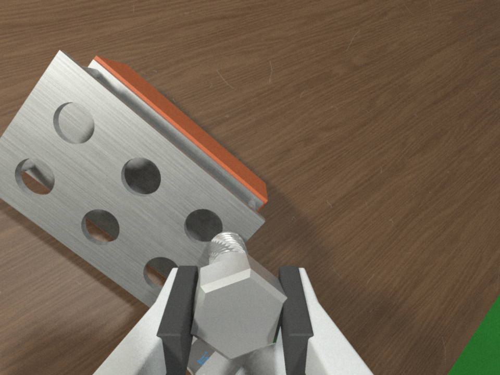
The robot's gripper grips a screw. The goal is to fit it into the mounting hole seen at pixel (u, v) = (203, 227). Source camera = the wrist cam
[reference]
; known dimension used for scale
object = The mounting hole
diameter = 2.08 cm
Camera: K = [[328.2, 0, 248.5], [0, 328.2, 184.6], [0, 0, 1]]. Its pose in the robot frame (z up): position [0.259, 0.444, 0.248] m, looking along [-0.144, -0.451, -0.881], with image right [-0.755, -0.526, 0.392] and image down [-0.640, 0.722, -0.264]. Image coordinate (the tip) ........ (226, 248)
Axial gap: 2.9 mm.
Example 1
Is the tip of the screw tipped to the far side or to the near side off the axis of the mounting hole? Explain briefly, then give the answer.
Tip at (226, 248)
50 mm back along its center line: (236, 297)
If it were straight, that would be at (216, 303)
The difference has a component of 10.3 px to the near side
At about 2.3 px/mm, that's 10.3 / 2.3 = 4.5 mm
Its back end leans asin(4.5 / 50) = 5° that way, so its tip points to the far side
Answer: far side
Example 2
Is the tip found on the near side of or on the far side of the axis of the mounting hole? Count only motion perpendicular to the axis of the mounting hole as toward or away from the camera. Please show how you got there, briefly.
Tip at (226, 248), mounting hole at (203, 227)
Gap along the axis ≈ 2.9 mm
Pushed straight in, it lands at (227, 246)
Its miss has a component of 11.4 px to the far side
Scale that way ≈ 1.72 px/mm
Offset = 11.4 / 1.72 = 6.6 mm
Answer: far side
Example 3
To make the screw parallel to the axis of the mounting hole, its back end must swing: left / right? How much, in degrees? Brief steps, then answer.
Tip at (226, 248)
50 mm back along its center line: (236, 297)
If it were straight, that would be at (216, 303)
The difference has a component of 17.5 px right
At about 2.58 px/mm, that's 17.5 / 2.58 = 6.8 mm
Its back end leans asin(6.8 / 50) = 8° that way, so its tip points left
Answer: 8° left
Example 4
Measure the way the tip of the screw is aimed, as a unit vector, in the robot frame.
[0.09, -0.50, -0.86]
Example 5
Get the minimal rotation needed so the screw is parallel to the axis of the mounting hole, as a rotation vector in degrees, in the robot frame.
[-8, 4, -3]
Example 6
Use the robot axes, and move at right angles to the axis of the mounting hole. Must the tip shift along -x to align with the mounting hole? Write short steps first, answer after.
Move right ≈ -15.2 mm, along [-0.91, -0.32, 0.25]
Move to the far side ≈ -6.6 mm, along [-0.41, 0.72, -0.57]
x: -15.2 × -0.91 + -6.6 × -0.41 = 16.5 mm
Answer: no
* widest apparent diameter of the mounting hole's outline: 39 px
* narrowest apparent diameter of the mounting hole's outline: 36 px
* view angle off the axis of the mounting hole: 23°
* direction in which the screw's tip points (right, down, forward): [-0.14, -0.19, 0.97]
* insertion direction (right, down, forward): [0.02, -0.24, 0.97]
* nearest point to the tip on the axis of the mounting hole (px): (202, 229)
